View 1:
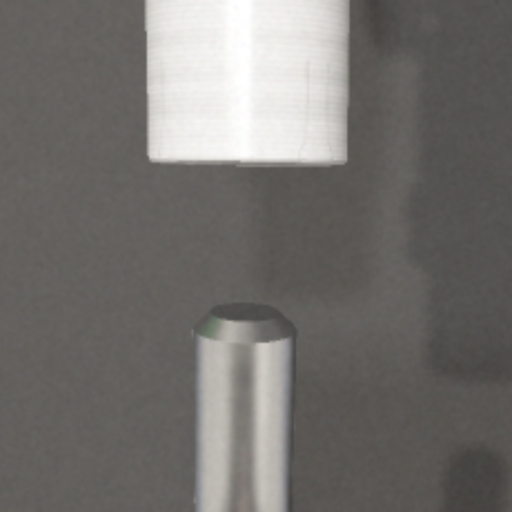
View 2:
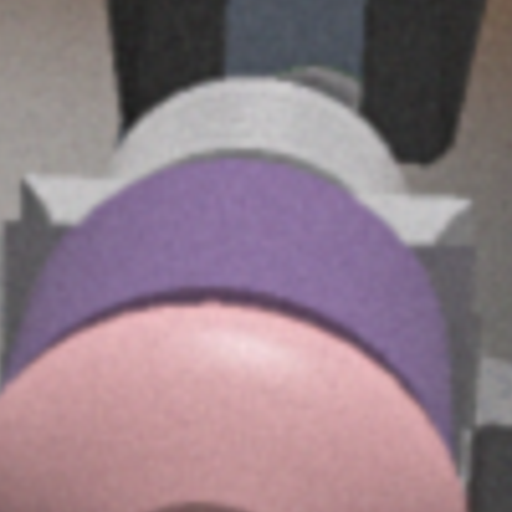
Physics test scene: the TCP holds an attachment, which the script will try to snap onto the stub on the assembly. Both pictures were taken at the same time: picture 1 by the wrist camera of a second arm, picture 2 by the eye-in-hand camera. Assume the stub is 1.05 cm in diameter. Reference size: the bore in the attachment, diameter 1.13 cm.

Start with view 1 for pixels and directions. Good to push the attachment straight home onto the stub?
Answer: Not yet. Tilt the attachment's tail end 12° nearer to the camera, pivoting on its leading end. Move the attachment 1.8 mm nearer to the camera. Then push it straight on.
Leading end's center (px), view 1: x=248, y=163
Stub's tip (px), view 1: x=245, y=312
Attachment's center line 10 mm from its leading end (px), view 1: x=247, y=54
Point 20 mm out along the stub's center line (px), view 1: x=246, y=104
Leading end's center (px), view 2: x=254, y=234
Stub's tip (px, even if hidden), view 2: x=267, y=192
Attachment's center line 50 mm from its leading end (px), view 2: x=214, y=510
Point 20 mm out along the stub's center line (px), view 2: x=252, y=209
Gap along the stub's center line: 14.2 mm
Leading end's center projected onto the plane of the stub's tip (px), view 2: x=264, y=221
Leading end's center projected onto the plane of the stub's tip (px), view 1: x=246, y=307
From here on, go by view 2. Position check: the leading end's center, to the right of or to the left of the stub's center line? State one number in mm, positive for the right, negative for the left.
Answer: -0.2
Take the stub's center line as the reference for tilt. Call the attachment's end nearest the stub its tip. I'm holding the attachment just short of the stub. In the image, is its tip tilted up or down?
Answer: Up
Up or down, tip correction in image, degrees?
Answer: Down 12°
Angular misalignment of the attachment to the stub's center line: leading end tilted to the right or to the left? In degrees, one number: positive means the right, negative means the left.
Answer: 0
